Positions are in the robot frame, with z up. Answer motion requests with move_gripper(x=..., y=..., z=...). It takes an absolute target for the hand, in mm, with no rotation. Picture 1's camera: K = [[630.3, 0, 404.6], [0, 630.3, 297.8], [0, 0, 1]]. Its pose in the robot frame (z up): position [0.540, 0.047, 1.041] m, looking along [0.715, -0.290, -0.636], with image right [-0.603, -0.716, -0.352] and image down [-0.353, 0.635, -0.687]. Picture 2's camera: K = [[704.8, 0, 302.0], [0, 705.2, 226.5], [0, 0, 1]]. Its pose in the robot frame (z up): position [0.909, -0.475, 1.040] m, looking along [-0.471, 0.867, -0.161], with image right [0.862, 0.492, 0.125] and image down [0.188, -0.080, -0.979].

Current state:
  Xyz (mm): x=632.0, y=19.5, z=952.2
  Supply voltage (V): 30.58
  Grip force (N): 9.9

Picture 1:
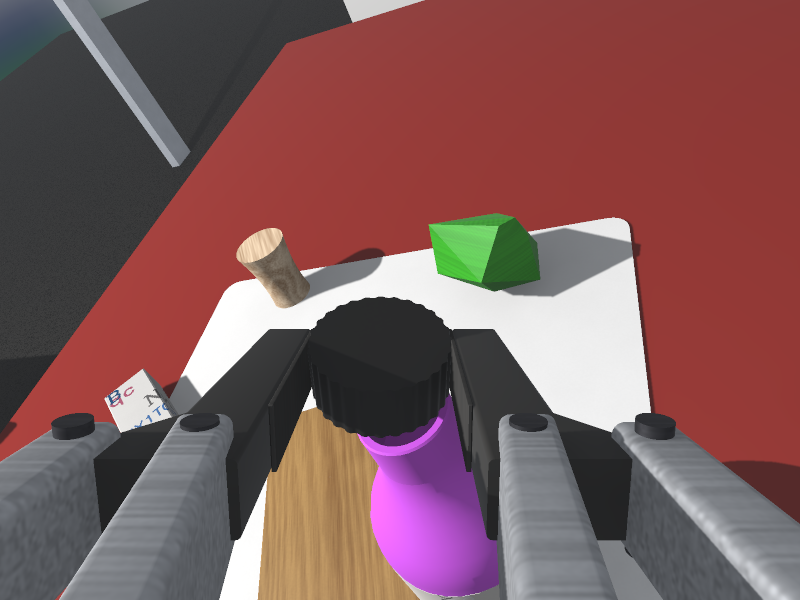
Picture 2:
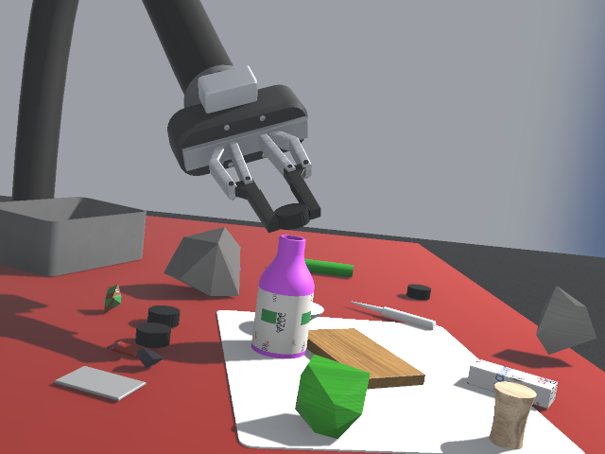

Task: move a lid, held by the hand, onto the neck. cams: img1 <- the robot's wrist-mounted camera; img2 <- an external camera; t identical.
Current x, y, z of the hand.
x=632.0, y=19.5, z=952.2
